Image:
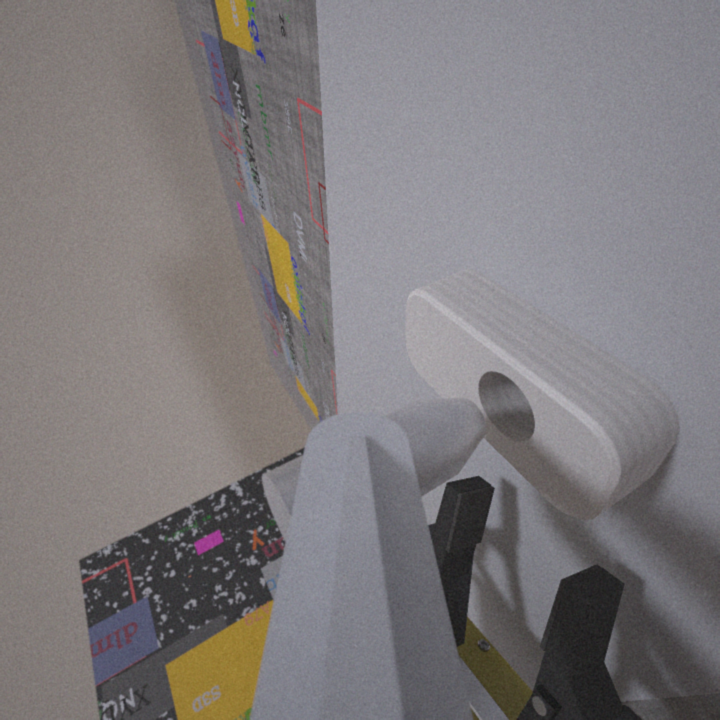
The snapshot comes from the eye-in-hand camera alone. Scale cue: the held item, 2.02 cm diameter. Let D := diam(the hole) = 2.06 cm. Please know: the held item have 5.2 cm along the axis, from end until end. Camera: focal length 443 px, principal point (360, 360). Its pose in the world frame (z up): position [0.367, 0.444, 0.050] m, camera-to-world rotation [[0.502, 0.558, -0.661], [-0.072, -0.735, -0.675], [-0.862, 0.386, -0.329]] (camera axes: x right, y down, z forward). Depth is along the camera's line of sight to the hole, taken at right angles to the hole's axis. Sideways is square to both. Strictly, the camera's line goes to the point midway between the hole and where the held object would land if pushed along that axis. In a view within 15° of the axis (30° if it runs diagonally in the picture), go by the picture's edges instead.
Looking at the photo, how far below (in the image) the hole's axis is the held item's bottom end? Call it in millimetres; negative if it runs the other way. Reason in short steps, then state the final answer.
Leading end at (469, 418), hole at (504, 406)
Gap along the axis ≈ 12.1 mm
Pushed straight in, it lands at (505, 398)
Its miss has a component of 6.5 px up in the image
Scale that way ≈ 3.88 px/mm
Offset = 6.5 / 3.88 = 1.7 mm
Answer: -1.7

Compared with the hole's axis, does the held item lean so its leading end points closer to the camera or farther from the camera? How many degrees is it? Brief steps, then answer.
If it were straight, the held item would be seen about 62° from end-on
It's seen about 55° from end-on
Its rear end leans 62 - 55 = 7° closer to the camera, so its leading end points farther from the camera
Answer: farther, 7 degrees

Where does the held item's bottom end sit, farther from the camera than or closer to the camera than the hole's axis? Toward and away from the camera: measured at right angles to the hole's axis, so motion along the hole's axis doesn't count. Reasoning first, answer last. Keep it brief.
Leading end at (469, 418), hole at (504, 406)
Gap along the axis ≈ 12.1 mm
Pushed straight in, it lands at (505, 398)
Its miss has a component of 4.7 px closer to the camera
Scale that way ≈ 2.1 px/mm
Offset = 4.7 / 2.1 = 2.2 mm
Answer: closer

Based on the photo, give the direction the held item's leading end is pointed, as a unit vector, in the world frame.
[-0.06, -0.10, -0.99]

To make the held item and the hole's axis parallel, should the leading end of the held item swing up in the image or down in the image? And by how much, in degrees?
0 degrees

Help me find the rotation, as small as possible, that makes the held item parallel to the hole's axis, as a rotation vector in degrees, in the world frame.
[6, -3, 0]
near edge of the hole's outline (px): (525, 395)
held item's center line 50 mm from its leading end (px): (292, 514)
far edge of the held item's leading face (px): (458, 424)
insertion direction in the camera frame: [0.86, -0.39, 0.33]
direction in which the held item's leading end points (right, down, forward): [0.84, -0.34, 0.43]
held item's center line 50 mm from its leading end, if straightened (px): (290, 517)
